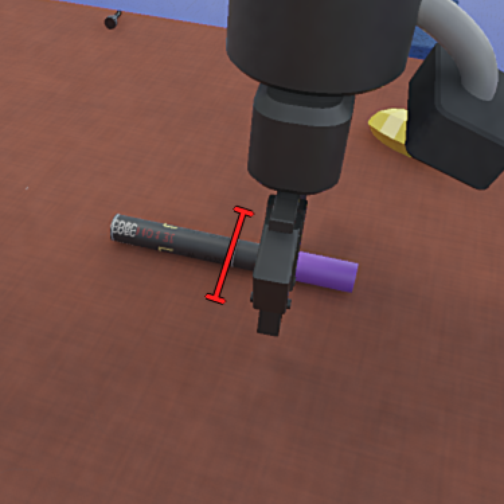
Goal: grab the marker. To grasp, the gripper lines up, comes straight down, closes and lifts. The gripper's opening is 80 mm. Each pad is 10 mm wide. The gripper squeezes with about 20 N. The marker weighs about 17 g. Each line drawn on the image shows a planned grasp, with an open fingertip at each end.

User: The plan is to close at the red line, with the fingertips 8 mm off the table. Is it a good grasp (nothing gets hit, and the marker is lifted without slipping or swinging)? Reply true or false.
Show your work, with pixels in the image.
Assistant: Open fingertips: (215, 298) and (243, 211)
Way in: clear.
The fingers overlap it by 8 mm from their tips.
Width at the pads: 16 mm
Once gripped, the pads press on it about 5° from head-on.
Weight: about 17 g
Center of mass: (231, 251), 1 mm horizontally from the middle of where it's gripped
The pads can hold that.
Answer: true
